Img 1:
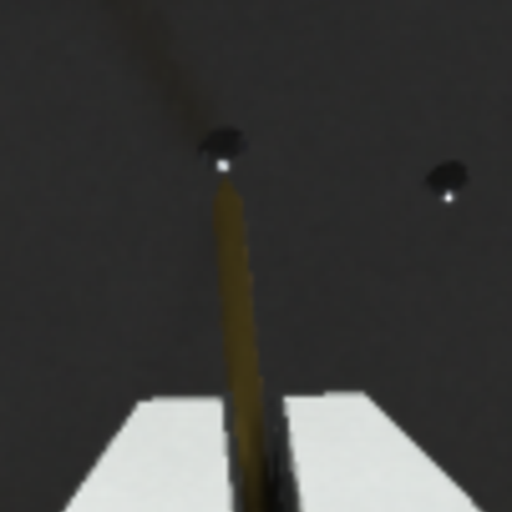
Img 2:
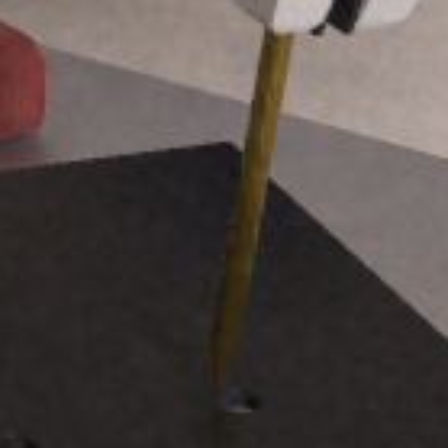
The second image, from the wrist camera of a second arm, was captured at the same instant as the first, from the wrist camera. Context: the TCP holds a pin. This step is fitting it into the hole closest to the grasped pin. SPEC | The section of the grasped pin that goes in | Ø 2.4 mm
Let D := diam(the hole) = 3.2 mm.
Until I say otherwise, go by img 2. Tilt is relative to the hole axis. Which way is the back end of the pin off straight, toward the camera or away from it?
Away from the camera, by 4.3°.

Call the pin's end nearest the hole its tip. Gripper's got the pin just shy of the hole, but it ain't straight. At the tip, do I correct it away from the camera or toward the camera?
Away

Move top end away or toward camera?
toward

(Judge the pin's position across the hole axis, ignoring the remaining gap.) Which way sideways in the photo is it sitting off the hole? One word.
left

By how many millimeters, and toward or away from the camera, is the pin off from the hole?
2 mm away from the camera.

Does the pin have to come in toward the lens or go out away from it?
in

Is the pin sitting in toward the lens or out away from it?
out

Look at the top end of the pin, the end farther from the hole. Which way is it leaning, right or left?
Right
